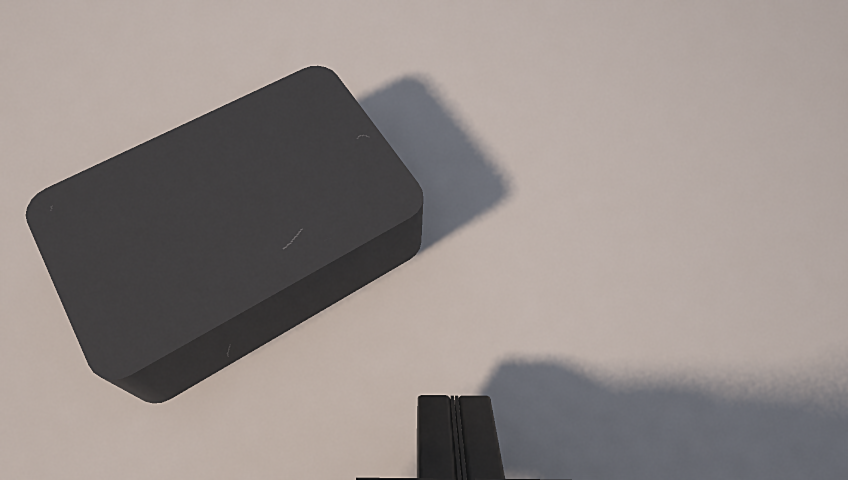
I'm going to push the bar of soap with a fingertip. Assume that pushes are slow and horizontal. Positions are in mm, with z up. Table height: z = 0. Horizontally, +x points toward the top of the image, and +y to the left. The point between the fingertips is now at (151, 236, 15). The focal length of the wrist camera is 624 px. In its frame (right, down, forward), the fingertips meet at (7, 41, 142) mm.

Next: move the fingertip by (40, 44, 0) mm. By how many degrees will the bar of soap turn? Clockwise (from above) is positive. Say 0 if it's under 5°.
0

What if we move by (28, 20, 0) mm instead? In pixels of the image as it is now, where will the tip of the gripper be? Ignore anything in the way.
(368, 302)

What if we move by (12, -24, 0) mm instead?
(554, 370)
